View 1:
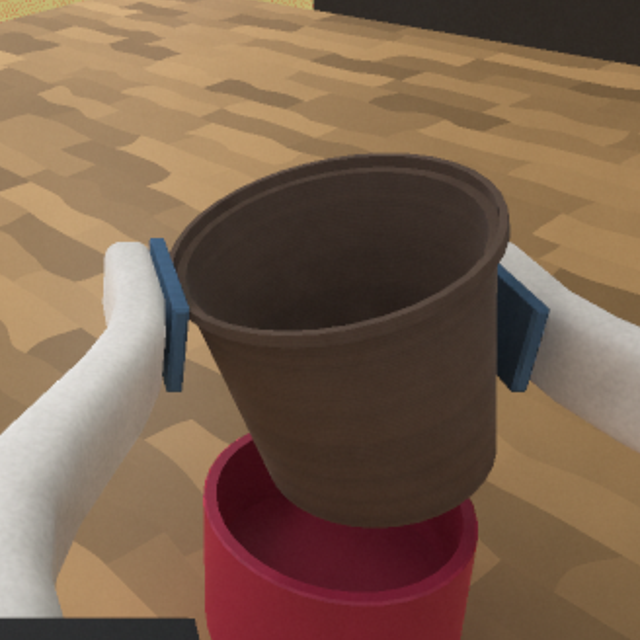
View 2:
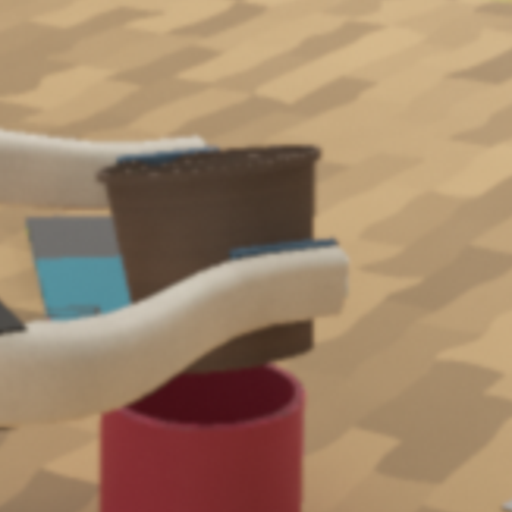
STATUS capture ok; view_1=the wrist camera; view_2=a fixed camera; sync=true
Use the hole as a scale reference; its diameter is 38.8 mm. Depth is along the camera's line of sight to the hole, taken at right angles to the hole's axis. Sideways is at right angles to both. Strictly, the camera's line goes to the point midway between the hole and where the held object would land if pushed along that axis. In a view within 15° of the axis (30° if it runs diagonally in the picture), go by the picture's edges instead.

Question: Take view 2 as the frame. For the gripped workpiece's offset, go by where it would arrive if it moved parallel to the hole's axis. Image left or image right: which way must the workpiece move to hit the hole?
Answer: Image left

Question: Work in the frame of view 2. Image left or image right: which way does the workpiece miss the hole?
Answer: Image right

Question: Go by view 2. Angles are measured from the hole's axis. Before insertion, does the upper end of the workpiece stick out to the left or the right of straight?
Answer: left

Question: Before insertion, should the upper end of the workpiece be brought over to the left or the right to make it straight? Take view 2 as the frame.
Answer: right

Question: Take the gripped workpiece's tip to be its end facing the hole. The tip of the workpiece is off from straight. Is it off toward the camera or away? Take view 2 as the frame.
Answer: toward

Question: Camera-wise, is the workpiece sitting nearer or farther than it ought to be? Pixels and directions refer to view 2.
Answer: nearer

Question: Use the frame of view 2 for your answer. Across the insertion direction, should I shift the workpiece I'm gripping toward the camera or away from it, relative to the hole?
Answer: I should shift it away from the camera.

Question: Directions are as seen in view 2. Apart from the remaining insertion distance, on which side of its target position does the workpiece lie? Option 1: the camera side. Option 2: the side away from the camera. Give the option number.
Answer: 1
